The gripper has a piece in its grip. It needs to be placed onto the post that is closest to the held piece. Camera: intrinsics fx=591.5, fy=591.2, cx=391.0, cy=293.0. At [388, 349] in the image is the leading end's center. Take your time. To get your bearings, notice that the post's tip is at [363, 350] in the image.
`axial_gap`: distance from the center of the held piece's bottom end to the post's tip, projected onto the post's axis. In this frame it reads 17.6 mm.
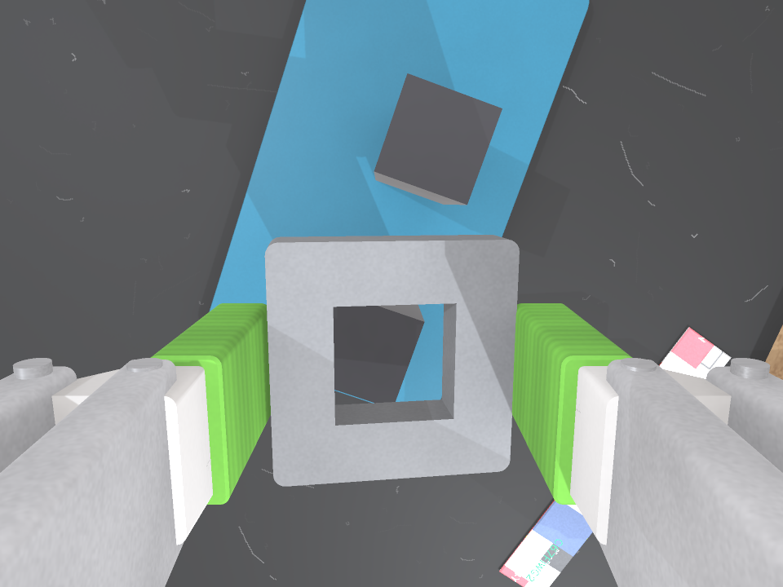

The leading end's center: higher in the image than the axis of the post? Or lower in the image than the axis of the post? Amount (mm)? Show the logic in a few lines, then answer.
Leading end at [388, 349], post at [363, 350]
Gap along the axis ≈ 17.6 mm
Pushed straight on, it lands at [387, 332]
Its miss has a component of 18.5 px toward the top of the picture
Scale that way ≈ 3.89 px/mm
Offset = 18.5 / 3.89 = 4.8 mm
So: higher, 4.8 mm

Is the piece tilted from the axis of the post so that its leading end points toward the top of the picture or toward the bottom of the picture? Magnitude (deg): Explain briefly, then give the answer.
Leading end at [388, 349]
10 mm back along its center line: [394, 363]
If it were straight, that would be at [388, 361]
The difference has a component of 2.0 px toward the bottom of the picture
At about 4.75 px/mm, that's 2.0 / 4.75 = 0.4 mm
Its back end leans asin(0.4 / 10) = 2° that way, so its leading end points toward the top of the picture
So: up, 2°

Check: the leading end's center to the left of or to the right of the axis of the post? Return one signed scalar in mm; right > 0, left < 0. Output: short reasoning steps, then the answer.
Leading end at [388, 349], post at [363, 350]
Gap along the axis ≈ 17.6 mm
Pushed straight on, it lands at [387, 332]
Its miss has a component of 23.6 px right
Scale that way ≈ 3.98 px/mm
Offset = 23.6 / 3.98 = 5.9 mm
So: +5.9

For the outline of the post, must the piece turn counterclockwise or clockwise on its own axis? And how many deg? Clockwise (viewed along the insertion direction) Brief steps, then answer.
Across its leading end, its midline runs from [272, 353] to [497, 345]
Matched to the post, that would run from [277, 315] to [490, 380]
So it's rolled about 19° counterclockwise
So: clockwise, 19°

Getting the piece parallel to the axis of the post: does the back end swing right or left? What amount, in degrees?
left, 7°

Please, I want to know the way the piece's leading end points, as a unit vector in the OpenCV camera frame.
[-0.14, -0.19, 0.97]

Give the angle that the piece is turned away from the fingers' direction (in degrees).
8°

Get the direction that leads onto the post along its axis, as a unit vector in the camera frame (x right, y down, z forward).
[-0.02, -0.15, 0.99]

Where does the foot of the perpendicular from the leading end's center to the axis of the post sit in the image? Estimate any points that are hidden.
[361, 370]
